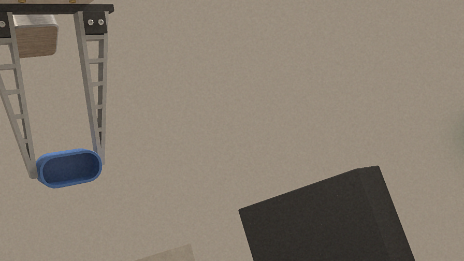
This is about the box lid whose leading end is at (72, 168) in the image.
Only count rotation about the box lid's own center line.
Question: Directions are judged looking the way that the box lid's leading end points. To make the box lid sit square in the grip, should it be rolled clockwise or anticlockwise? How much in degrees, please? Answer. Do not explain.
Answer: Clockwise, 1 degree
